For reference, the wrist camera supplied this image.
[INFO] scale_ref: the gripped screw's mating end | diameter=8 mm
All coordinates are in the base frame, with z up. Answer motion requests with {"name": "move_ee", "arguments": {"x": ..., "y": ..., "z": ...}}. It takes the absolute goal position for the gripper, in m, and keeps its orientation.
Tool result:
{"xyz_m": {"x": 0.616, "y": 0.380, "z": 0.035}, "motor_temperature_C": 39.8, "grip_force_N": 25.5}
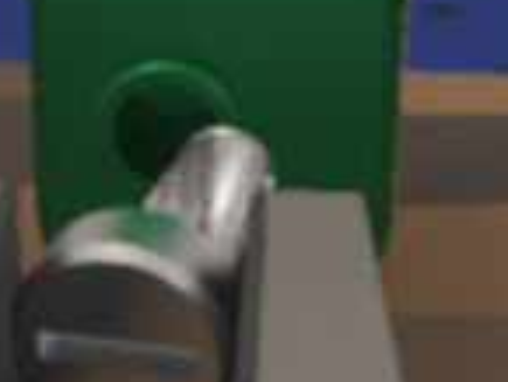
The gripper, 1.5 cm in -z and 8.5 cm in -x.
{"name": "move_ee", "arguments": {"x": 0.531, "y": 0.380, "z": 0.020}}
